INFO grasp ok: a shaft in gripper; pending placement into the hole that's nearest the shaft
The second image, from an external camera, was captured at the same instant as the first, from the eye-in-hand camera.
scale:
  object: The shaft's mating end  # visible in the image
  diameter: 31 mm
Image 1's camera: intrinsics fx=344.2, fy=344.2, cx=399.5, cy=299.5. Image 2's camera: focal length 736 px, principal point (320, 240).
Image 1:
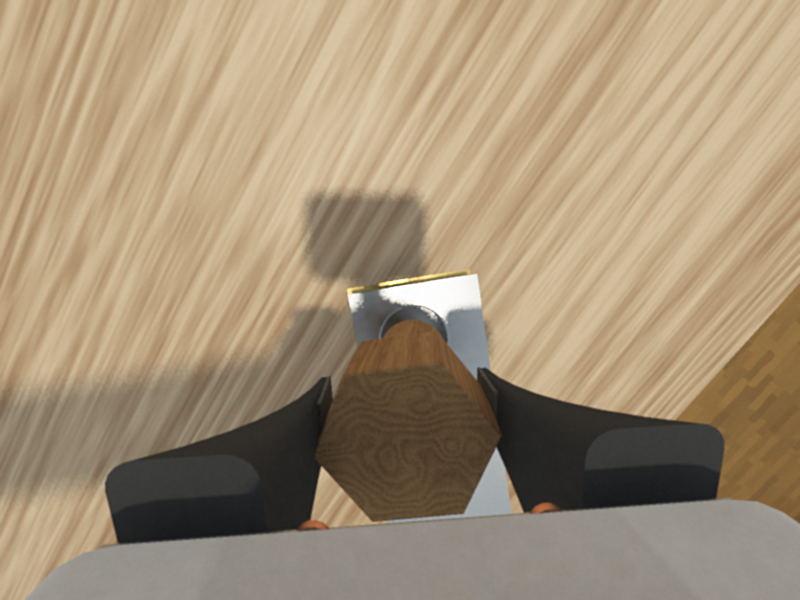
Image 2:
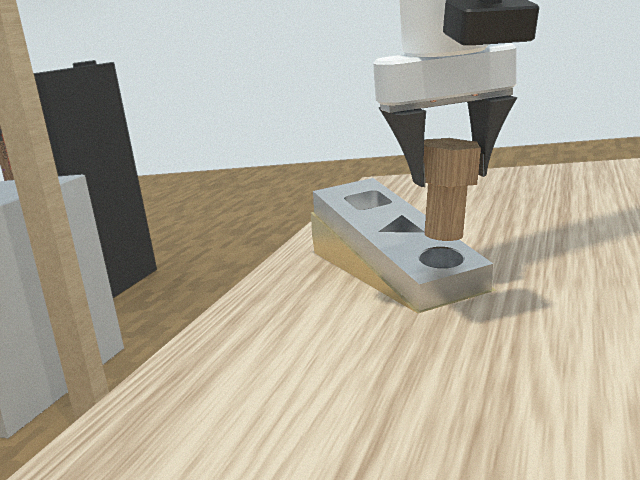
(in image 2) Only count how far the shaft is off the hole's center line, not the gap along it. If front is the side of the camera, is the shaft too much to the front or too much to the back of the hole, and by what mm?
Too much to the back, 3 mm.
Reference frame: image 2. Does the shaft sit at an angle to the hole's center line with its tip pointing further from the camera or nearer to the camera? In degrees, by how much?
Nearer, 9°
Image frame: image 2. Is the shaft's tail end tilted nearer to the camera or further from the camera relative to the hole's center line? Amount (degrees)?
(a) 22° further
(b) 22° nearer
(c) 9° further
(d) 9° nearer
c
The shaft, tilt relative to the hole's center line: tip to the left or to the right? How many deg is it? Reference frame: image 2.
Left, 3°
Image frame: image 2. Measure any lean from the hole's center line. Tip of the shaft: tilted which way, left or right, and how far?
3° to the left
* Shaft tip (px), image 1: (412, 351)
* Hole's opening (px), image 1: (414, 340)
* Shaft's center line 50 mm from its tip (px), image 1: (408, 402)
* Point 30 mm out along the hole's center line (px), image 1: (420, 352)
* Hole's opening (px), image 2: (441, 257)
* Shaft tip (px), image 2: (443, 234)
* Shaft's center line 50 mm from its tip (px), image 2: (448, 174)
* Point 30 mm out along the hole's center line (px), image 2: (442, 224)
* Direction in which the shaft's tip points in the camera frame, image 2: [-0.02, 0.95, 0.32]
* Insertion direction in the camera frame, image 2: [0.05, 0.89, 0.45]
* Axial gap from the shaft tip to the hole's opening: 19 mm
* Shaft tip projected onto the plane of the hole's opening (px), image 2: (443, 255)
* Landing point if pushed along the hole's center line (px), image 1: (410, 344)
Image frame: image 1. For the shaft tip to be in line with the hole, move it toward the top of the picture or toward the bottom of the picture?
Up
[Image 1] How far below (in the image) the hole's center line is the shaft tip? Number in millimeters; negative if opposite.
2
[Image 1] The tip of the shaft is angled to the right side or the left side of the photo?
It is angled to the right side.
